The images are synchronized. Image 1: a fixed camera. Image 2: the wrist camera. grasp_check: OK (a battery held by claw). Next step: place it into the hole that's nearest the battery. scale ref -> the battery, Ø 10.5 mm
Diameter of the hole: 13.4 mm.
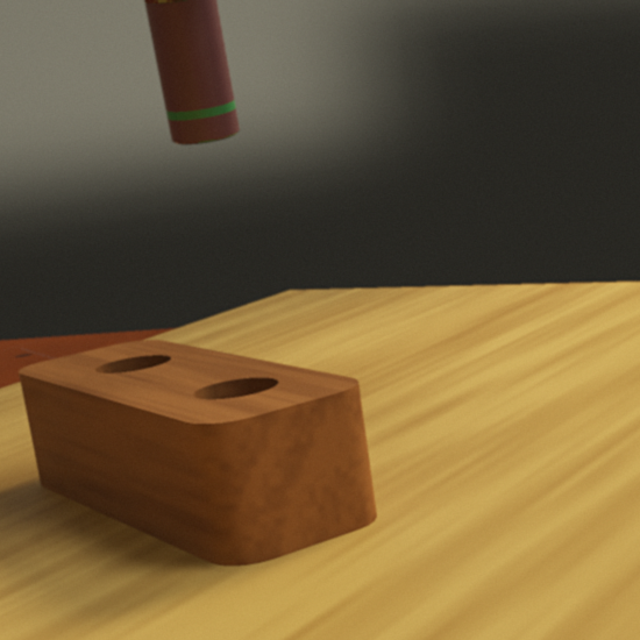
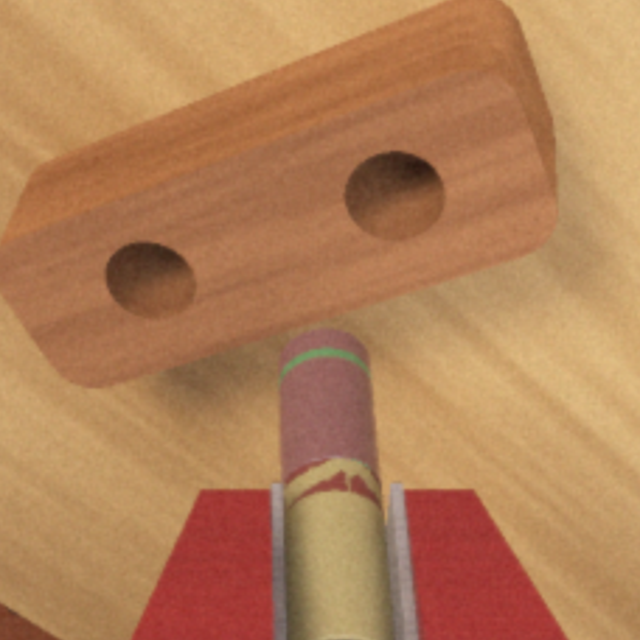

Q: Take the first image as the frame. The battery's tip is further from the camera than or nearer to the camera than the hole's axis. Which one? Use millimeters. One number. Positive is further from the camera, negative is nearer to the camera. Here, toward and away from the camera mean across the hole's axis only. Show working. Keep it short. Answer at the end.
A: The first image: leading end at [206, 137], hole at [236, 388]
The second image: leading end at [324, 362], hole at [394, 197]
Let g be the gap along the axis, d the offset away from the first image's camera, and s the offset to the right in the first image
s ≈ 1.5 mm
In the first image it looks 38.6 mm out along the axis: 0.98 g + 0.21 d = 38.6
In the second image it looks -5.9 mm across the axis (right is positive): -1.0 d + 0.01 s = -5.9
Solving: g = 38.1 mm, d = 5.9 mm
Final answer: 5.9
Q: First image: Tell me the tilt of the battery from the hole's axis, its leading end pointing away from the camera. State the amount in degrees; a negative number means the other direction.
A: 8
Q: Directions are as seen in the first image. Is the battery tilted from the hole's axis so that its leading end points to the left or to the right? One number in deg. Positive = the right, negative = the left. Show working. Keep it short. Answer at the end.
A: Leading end at [206, 137]
10 mm back along its center line: [193, 71]
If it were straight, that would be at [195, 70]
The difference has a component of 1.9 px to the left
At about 6.67 px/mm, that's 1.9 / 6.67 = 0.3 mm
Its tail end leans asin(0.3 / 10) = 2° that way, so its leading end points to the right
Final answer: 2
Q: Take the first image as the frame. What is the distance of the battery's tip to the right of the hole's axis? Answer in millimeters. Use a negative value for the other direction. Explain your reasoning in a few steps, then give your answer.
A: Leading end at [206, 137], hole at [236, 388]
Gap along the axis ≈ 38.2 mm
Pushed straight in, it lands at [244, 379]
Its miss has a component of 9.5 px to the right
Scale that way ≈ 6.38 px/mm
Offset = 9.5 / 6.38 = 1.5 mm
Final answer: 1.5
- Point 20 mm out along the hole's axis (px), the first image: [215, 261]
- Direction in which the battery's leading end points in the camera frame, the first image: [0.13, 0.92, 0.37]
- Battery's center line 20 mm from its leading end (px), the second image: [330, 488]
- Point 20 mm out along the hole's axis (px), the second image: [385, 285]
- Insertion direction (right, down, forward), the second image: [0.13, -0.74, 0.66]
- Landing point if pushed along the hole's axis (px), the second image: [351, 183]
